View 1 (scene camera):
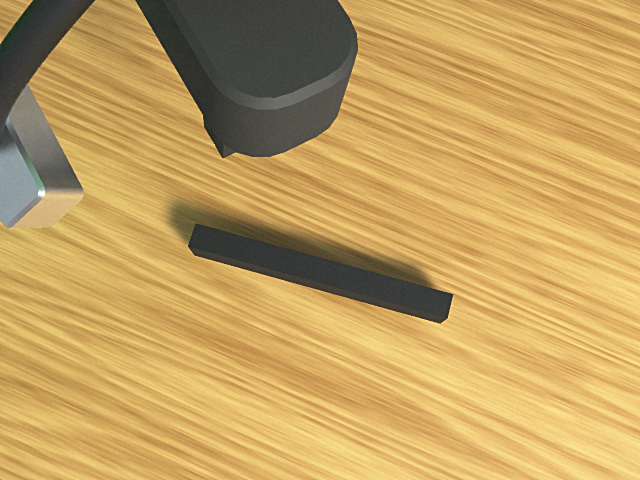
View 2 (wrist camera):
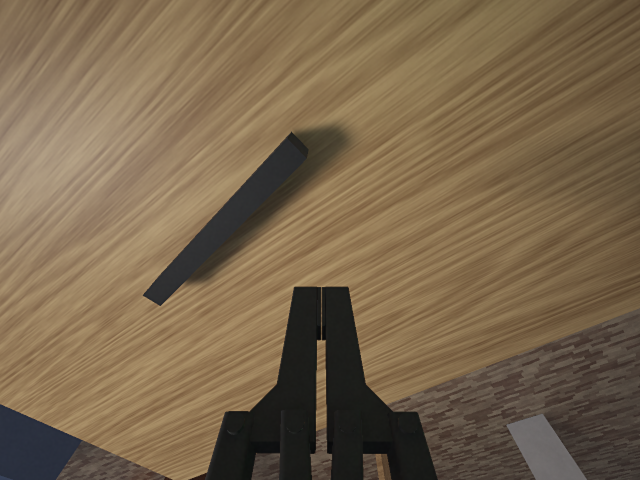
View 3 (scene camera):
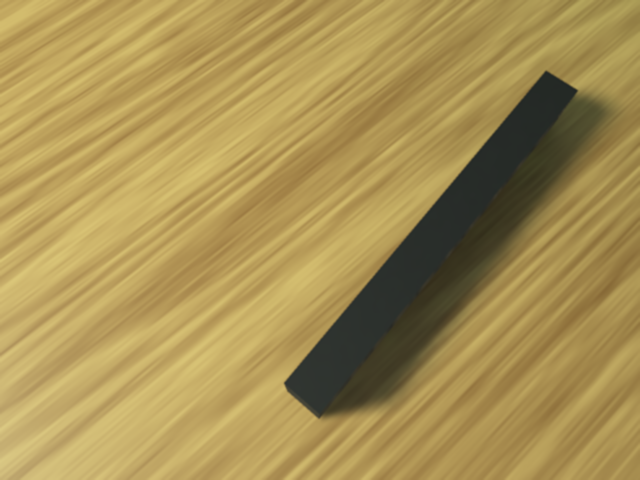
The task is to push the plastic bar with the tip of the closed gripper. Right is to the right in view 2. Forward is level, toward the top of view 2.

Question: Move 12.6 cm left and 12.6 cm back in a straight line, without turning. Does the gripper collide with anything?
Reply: No.
